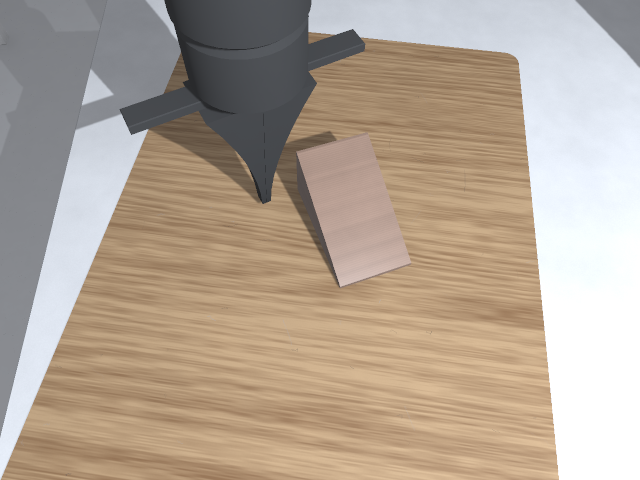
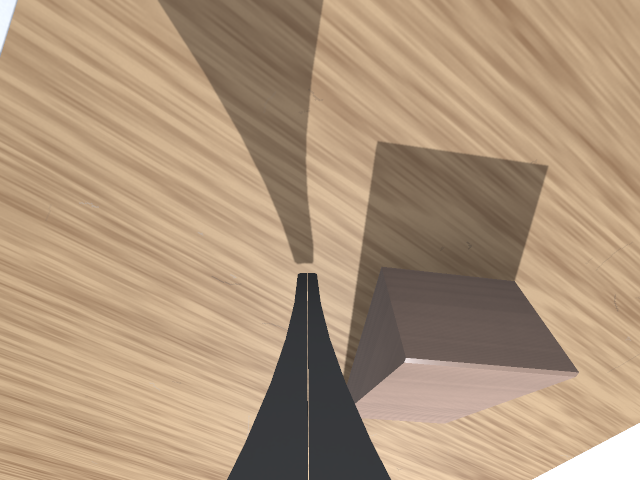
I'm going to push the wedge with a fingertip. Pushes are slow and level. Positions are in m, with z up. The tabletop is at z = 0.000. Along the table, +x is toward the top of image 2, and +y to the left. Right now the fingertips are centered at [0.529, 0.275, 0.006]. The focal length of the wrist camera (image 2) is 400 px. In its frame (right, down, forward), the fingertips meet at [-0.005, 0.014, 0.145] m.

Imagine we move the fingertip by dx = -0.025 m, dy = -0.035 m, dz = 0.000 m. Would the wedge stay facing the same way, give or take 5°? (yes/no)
yes

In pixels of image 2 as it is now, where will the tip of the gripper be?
[397, 326]

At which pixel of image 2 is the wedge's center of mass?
[434, 360]
